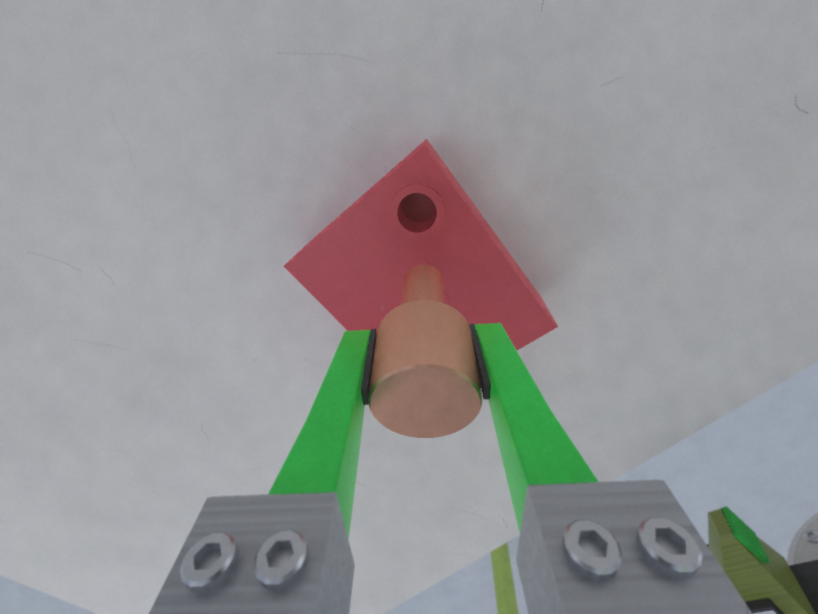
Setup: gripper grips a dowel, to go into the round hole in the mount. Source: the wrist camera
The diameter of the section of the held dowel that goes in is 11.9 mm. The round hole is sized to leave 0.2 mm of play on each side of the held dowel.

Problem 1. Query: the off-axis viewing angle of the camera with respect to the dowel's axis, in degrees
33°
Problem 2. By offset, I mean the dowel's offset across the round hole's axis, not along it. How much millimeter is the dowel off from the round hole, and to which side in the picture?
5.0 mm to the right
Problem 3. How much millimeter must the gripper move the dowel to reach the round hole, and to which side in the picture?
5.0 mm to the left
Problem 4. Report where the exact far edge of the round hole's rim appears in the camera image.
[414, 232]
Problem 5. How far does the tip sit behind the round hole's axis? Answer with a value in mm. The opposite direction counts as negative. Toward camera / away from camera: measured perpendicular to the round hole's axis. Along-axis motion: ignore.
17.2
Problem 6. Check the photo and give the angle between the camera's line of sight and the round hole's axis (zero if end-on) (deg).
13°
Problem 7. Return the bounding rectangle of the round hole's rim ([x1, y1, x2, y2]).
[397, 192, 436, 232]
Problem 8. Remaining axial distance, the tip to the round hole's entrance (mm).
Hard to tell when looking along the axis: about 3 to 16 mm. A side view would help.
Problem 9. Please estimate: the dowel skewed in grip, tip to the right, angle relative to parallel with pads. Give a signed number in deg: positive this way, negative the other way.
2
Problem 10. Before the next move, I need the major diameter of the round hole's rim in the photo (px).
40 px
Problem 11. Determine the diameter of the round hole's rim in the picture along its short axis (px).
39 px
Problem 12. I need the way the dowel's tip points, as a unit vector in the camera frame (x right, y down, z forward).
[0.02, -0.60, 0.80]
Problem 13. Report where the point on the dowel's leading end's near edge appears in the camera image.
[426, 264]
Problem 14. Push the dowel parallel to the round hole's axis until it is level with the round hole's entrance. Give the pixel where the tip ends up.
[424, 267]
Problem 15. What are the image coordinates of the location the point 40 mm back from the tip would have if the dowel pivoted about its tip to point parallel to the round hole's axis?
[415, 357]
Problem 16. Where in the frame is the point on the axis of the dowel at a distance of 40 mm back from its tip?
[424, 382]
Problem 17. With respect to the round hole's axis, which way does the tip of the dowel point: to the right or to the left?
left
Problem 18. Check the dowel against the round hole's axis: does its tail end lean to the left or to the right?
right
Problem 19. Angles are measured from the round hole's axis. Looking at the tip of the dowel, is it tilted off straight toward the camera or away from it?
Toward
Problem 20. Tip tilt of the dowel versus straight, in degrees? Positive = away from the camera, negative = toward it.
-9°
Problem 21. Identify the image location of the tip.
[423, 281]
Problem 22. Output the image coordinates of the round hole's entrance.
[416, 213]
